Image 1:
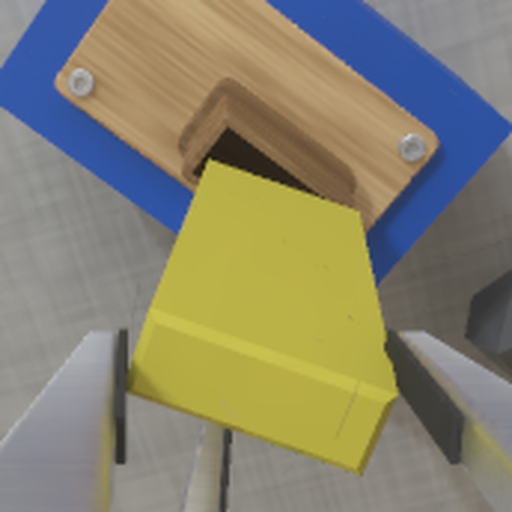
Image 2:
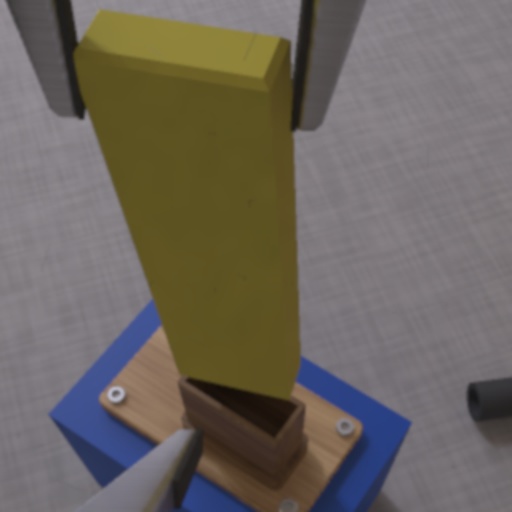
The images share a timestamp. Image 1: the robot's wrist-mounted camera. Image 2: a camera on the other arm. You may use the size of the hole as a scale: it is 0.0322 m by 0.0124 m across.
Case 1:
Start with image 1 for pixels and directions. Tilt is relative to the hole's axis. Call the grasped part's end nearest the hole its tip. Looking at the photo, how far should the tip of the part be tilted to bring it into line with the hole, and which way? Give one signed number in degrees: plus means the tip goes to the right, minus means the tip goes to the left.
-3°

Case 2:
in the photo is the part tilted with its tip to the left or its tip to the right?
right

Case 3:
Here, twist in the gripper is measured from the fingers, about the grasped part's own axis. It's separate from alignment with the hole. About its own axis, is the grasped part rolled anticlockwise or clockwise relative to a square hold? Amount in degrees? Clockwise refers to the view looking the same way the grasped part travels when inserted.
Clockwise, 18 deg

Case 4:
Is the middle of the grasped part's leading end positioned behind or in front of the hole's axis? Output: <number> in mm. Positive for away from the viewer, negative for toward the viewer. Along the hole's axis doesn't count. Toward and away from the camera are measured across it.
0

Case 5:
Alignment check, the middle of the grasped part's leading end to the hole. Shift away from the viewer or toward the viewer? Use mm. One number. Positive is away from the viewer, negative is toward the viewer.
0

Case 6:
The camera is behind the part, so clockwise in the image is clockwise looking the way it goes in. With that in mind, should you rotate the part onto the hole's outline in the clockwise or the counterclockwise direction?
Rotate it in the clockwise direction.

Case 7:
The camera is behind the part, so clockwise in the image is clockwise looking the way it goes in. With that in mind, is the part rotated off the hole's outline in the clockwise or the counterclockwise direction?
It's rotated off in the counterclockwise direction.

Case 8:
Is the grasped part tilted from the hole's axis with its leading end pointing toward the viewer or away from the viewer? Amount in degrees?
Away, 3 deg

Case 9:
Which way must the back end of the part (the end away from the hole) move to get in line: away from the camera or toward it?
Away from the camera
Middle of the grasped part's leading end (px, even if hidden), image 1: [273, 211]
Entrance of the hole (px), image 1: [270, 195]
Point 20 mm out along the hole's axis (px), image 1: [273, 221]
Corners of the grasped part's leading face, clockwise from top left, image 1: [212, 165], [351, 213], [334, 256], [197, 208]
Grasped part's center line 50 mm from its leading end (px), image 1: [267, 283]
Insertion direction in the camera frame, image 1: [0.08, -0.36, 0.93]
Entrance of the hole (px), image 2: [241, 393]
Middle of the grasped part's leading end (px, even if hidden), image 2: [240, 371]
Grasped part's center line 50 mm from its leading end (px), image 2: [218, 251]
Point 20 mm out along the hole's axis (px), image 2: [238, 360]
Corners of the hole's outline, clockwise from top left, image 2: [209, 350], [298, 405], [274, 438], [184, 381]
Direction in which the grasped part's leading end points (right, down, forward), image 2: [0.03, 0.43, 0.90]
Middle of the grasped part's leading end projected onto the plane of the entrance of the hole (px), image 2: [242, 392]
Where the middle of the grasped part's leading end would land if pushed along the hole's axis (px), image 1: [271, 194]
